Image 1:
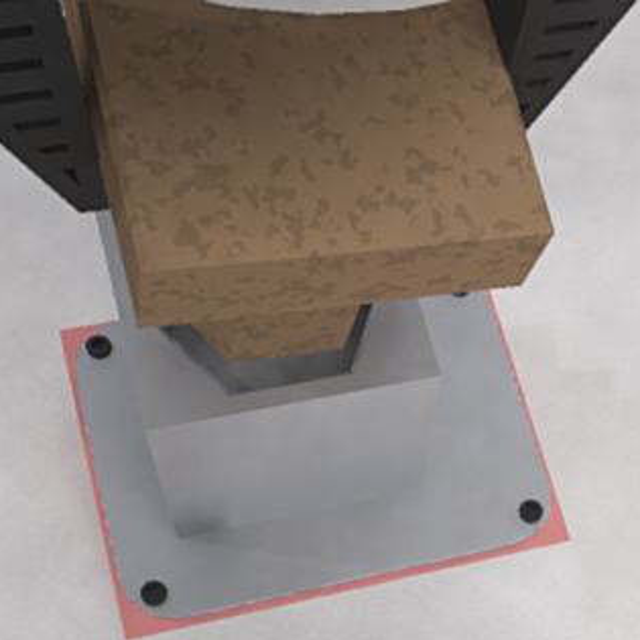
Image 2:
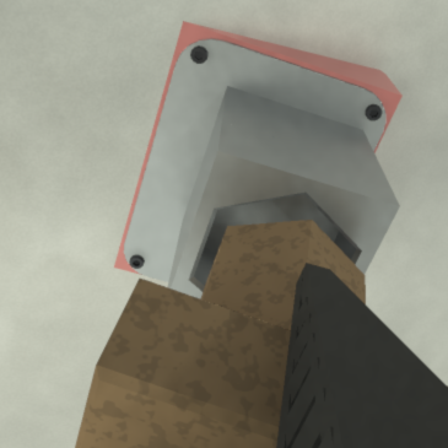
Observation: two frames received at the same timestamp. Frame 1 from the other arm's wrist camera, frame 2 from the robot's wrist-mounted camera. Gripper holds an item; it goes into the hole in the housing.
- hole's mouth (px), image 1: [267, 290]
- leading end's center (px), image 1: [263, 264]
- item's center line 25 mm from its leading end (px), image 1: [283, 179]
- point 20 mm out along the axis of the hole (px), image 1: [261, 214]
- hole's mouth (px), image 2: [274, 265]
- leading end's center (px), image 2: [282, 279]
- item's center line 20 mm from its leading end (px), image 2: [270, 352]
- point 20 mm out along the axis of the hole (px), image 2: [277, 327]
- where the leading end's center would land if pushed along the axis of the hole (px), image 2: [281, 267]
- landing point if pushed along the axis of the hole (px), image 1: [264, 280]
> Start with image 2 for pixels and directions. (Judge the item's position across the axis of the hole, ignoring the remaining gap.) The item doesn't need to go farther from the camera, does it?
No, it doesn't.
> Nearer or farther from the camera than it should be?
farther
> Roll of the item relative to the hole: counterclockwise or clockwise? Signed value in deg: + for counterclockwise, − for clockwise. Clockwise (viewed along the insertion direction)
0
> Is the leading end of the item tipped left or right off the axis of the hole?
right
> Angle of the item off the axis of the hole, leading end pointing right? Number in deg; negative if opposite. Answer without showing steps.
10
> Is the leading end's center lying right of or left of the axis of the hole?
right
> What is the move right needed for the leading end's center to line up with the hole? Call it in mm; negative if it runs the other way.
-1.7
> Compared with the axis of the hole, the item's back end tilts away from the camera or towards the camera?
away
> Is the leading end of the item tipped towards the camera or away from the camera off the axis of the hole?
towards
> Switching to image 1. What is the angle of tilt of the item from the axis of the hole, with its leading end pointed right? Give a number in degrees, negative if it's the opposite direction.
-9
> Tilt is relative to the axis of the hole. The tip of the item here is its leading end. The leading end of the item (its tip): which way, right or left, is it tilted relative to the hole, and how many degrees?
Left, 9°
